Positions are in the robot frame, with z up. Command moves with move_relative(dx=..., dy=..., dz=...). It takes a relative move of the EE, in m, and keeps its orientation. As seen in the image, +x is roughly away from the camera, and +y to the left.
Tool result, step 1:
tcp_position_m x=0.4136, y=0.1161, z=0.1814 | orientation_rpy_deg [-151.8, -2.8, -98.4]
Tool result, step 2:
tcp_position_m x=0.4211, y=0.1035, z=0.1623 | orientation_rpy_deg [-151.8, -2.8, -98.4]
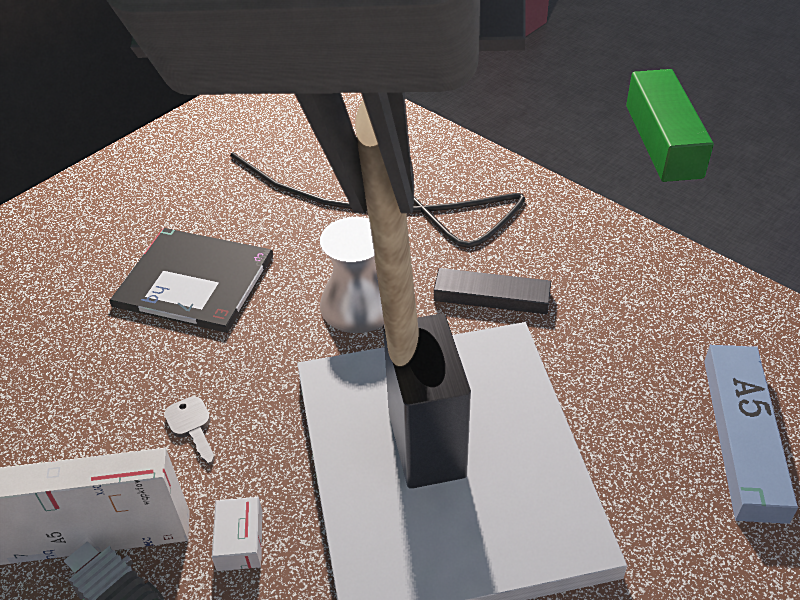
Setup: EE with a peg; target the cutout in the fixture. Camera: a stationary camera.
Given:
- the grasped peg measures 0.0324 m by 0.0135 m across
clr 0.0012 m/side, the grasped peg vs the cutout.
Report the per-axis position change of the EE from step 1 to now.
x=0.0075, y=-0.0126, z=-0.0191
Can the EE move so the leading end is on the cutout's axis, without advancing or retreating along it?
move_relative(dx=-0.0092, dy=-0.0093, dz=0.0000)
